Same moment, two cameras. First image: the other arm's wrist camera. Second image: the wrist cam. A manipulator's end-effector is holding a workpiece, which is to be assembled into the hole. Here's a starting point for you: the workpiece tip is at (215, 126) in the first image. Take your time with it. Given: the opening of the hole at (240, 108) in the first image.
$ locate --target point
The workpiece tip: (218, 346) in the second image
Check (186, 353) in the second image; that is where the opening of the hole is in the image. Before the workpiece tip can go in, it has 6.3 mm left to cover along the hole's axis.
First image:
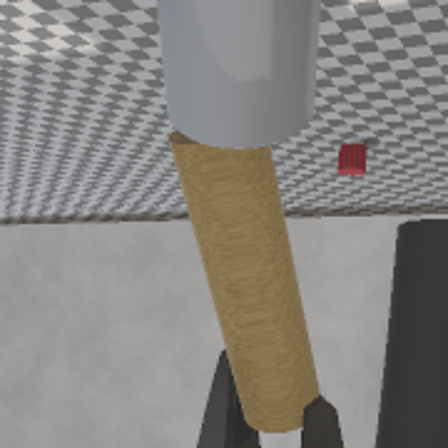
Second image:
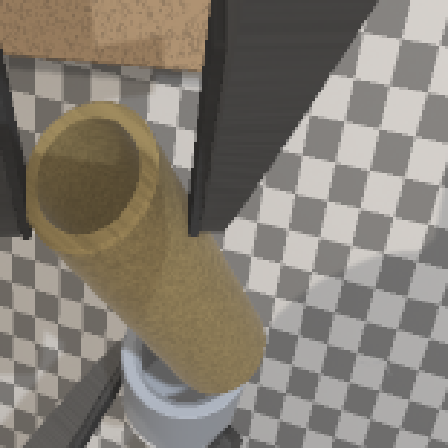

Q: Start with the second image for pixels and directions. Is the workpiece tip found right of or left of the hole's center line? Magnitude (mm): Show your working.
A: Leading end at (218, 346), hole at (186, 353)
Gap along the axis ≈ 6.3 mm
Pushed straight in, it lands at (215, 357)
Its miss has a component of 29.2 px right
Scale that way ≈ 4.3 px/mm
Offset = 29.2 / 4.3 = 6.8 mm
Final answer: right, 6.8 mm

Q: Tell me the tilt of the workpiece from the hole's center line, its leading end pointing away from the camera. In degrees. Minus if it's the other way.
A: 7

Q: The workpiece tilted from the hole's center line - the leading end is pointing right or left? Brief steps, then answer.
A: Leading end at (218, 346)
50 mm back along its center line: (147, 255)
If it were straight, that would be at (247, 231)
The difference has a component of 93.3 px left
At about 5.84 px/mm, that's 93.3 / 5.84 = 16.0 mm
Its rear end leans asin(16.0 / 50) = 19° that way, so its leading end points right
Final answer: right
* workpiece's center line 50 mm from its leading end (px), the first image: (262, 323)
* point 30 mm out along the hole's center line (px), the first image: (242, 225)
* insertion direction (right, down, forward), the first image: [-0.02, -0.65, -0.76]
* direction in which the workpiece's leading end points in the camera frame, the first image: [-0.23, -0.81, -0.54]
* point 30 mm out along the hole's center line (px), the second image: (196, 295)
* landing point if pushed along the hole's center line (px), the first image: (214, 99)
